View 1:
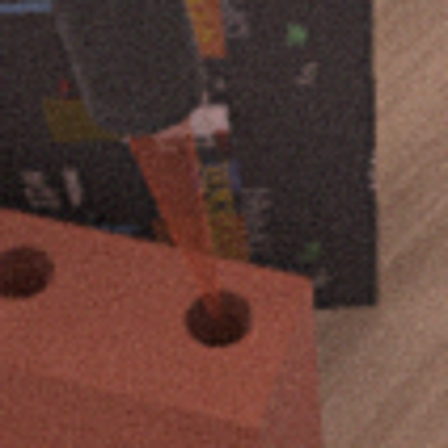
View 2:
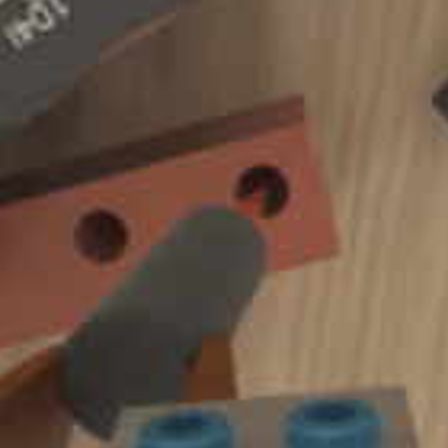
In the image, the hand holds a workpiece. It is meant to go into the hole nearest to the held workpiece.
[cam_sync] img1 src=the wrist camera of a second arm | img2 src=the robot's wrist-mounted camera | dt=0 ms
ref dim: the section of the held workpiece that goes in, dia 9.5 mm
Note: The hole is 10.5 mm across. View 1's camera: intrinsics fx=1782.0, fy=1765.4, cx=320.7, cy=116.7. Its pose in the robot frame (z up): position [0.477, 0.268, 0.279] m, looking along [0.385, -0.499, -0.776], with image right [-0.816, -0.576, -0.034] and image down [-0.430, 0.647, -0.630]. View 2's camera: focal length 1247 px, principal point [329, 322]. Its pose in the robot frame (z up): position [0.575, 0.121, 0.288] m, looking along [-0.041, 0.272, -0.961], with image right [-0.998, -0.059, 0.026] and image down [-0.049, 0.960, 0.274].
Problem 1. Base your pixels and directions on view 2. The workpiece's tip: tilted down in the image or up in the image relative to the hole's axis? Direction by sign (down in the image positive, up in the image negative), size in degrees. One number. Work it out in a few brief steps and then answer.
Tip at [261, 192]
50 mm back along its center line: [216, 255]
If it were straight, that would be at [252, 250]
The difference has a component of 5.2 px down in the image
At about 6.45 px/mm, that's 5.2 / 6.45 = 0.8 mm
Its back end leans asin(0.8 / 50) = 1° that way, so its tip points up in the image
=> -1

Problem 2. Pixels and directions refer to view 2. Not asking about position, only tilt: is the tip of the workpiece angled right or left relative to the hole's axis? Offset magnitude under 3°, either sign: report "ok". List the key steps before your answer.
Tip at [261, 192]
50 mm back along its center line: [216, 255]
If it were straight, that would be at [252, 250]
The difference has a component of 36.2 px left
At about 6.56 px/mm, that's 36.2 / 6.56 = 5.5 mm
Its back end leans asin(5.5 / 50) = 6° that way, so its tip points right
=> Right

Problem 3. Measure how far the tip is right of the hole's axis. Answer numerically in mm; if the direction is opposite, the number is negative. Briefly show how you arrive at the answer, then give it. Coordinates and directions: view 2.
Tip at [261, 192], hole at [262, 191]
Gap along the axis ≈ 0.7 mm
Pushed straight in, it lands at [261, 192]
Its miss has a component of 0.9 px left
Scale that way ≈ 5.23 px/mm
Offset = 0.9 / 5.23 = 0.2 mm
=> -0.2
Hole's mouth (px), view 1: [219, 318]
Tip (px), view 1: [217, 315]
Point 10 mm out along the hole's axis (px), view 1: [213, 281]
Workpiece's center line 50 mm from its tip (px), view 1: [148, 95]
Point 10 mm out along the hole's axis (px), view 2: [261, 201]
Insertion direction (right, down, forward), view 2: [-0.03, -0.27, 0.96]
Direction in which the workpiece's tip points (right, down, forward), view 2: [0.08, -0.29, 0.95]
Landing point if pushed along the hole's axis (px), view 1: [217, 318]
